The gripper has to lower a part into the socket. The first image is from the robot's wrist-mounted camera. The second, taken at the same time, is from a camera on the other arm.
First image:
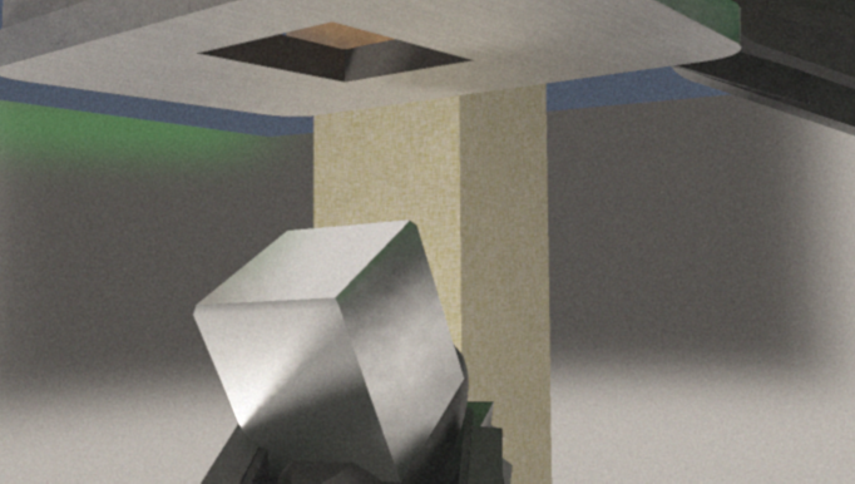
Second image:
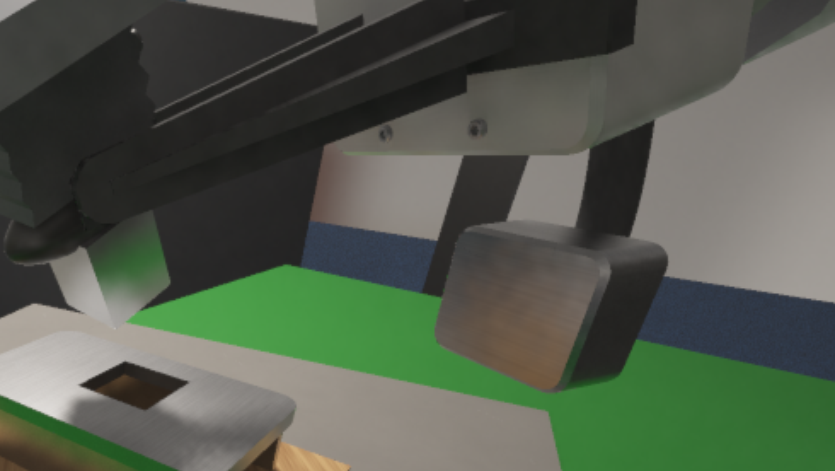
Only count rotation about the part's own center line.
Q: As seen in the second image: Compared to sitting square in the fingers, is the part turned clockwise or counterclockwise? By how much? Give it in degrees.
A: 19° counterclockwise

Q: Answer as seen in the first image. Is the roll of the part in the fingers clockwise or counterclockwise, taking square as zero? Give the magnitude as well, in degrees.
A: 19° clockwise

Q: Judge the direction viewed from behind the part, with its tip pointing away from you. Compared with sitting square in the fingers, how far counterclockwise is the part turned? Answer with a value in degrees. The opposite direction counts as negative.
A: 19
